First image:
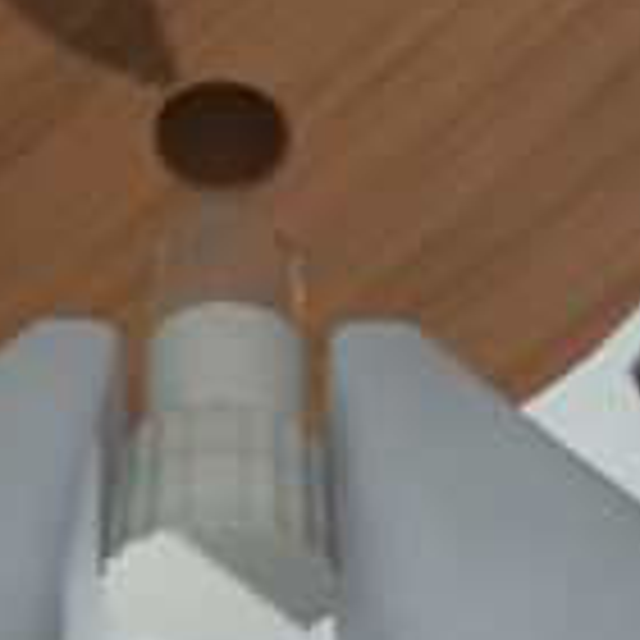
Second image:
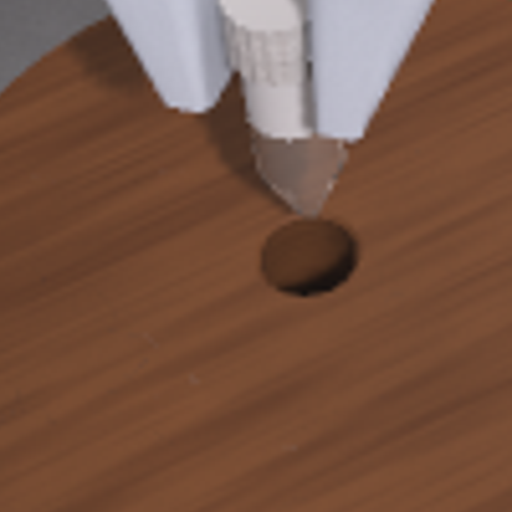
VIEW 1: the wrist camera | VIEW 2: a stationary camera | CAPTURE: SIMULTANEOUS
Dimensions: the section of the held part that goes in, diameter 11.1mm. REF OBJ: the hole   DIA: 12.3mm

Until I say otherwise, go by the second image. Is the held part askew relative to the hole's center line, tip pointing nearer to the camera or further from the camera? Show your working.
Tip at (308, 210)
30 mm back along its center line: (284, 52)
If it were straight, that would be at (287, 59)
The difference has a component of 8.3 px further from the camera
At about 6.37 px/mm, that's 8.3 / 6.37 = 1.3 mm
Its tail end leans asin(1.3 / 30) = 2° that way, so its tip points nearer to the camera
Final answer: Nearer
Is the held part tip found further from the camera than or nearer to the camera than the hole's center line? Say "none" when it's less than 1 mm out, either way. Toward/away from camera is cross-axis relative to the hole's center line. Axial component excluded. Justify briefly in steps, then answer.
The second image: tip at (308, 210), hole at (308, 253)
The first image: tip at (229, 199), hole at (218, 139)
Let g be the gap along the axis, d the offset away from the second image's camera, and s the offset to the right in the second image
s ≈ 0.8 mm
In the second image it looks 5.3 mm out along the axis: 0.61 g + 0.8 d = 5.3
In the first image it looks 5.3 mm out along the axis: 0.58 g - 0.74 d - 0.35 s = 5.3
Solving: g = 9.2 mm, d = -0.4 mm
Final answer: none
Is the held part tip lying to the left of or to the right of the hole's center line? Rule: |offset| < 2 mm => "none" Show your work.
Tip at (308, 210), hole at (308, 253)
Gap along the axis ≈ 9.2 mm
Pushed straight in, it lands at (315, 254)
Its miss has a component of 6.7 px to the right
Scale that way ≈ 7.93 px/mm
Offset = 6.7 / 7.93 = 0.8 mm
Final answer: none
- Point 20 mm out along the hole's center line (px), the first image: (219, 282)
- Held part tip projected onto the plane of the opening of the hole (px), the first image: (228, 138)
